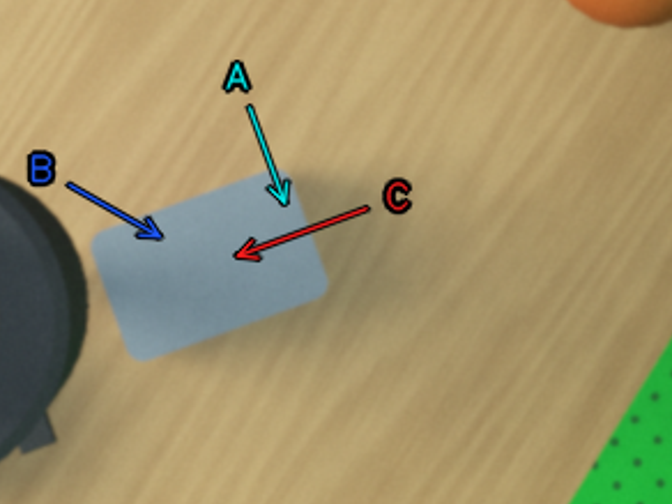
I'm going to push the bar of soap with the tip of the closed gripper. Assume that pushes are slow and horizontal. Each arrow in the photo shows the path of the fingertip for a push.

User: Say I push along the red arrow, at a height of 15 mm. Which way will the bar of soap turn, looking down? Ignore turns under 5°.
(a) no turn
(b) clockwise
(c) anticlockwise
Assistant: a
